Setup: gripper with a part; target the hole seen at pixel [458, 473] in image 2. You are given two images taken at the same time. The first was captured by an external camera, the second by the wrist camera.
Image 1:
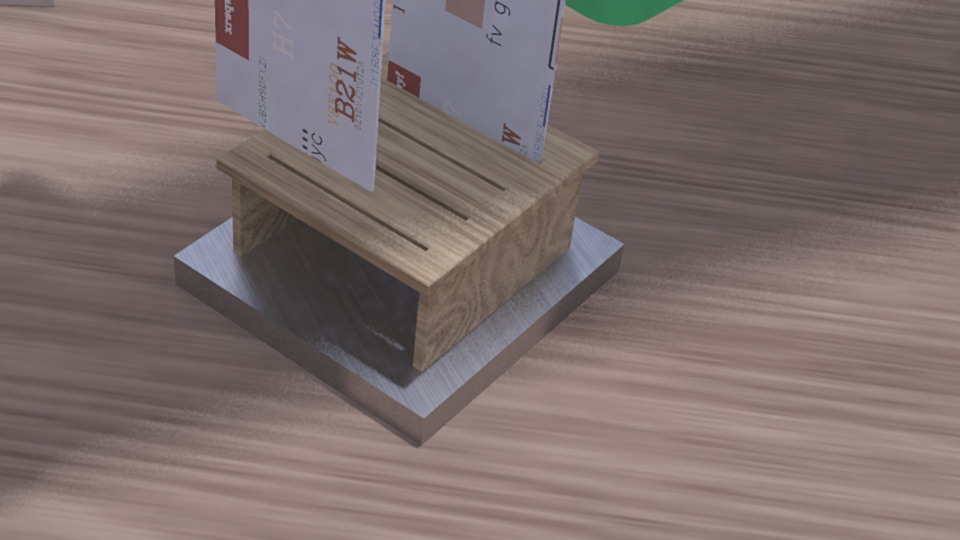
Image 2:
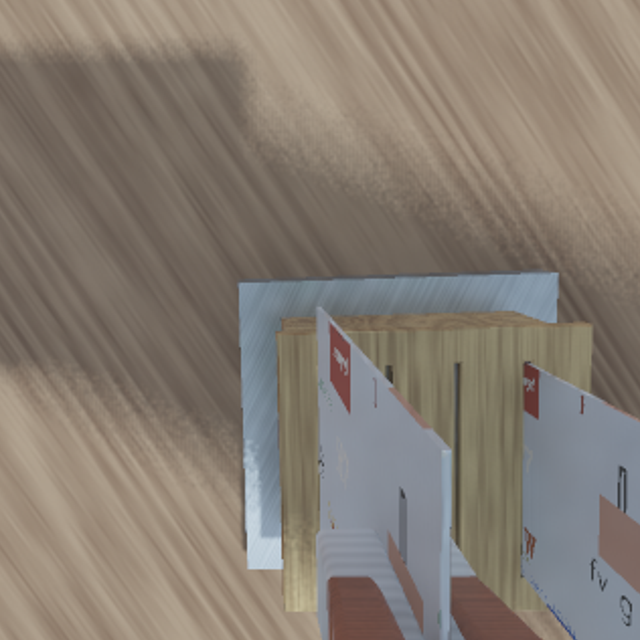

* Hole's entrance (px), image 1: (425, 144)
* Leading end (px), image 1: (293, 144)
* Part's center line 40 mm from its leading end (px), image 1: (295, 13)
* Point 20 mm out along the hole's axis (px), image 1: (430, 84)
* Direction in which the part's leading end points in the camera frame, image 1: [-0.09, 0.74, 0.67]
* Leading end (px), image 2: (320, 422)
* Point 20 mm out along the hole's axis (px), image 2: (491, 511)
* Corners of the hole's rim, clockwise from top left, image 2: (455, 367), (461, 367), (461, 575), (455, 575)
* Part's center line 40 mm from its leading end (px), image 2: (353, 503)
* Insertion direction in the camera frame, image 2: [0.05, -0.10, 0.99]
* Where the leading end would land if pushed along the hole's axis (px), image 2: (315, 409)
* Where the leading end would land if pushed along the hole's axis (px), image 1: (293, 174)
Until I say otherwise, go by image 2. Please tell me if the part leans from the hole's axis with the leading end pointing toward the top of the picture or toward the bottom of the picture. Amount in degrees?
0°
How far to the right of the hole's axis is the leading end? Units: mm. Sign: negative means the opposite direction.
-35.0
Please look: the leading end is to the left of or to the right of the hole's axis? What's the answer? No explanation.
Left
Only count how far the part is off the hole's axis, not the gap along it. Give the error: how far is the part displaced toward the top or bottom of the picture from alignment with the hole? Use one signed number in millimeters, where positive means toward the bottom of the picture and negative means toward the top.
-15.4 mm
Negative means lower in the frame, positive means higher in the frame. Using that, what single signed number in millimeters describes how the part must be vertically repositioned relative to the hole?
-15.4 mm
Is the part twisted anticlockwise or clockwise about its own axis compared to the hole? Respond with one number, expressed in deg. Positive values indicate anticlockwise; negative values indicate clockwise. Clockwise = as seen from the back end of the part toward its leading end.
0
